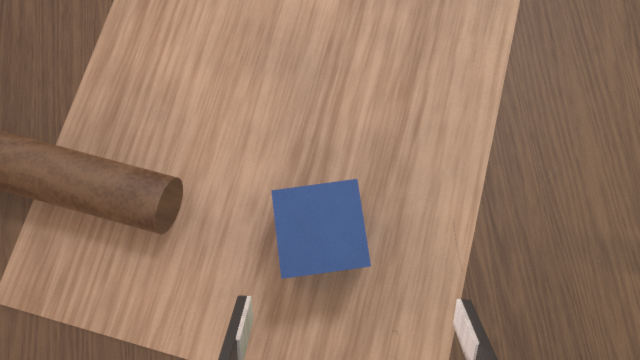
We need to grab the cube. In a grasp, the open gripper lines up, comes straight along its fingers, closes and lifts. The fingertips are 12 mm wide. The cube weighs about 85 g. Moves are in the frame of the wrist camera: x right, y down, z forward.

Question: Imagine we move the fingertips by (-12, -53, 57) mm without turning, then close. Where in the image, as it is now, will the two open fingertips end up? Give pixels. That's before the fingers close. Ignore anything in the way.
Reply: (245, 175) and (397, 177)

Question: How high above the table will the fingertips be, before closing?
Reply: 48 mm

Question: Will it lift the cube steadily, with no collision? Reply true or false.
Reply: false
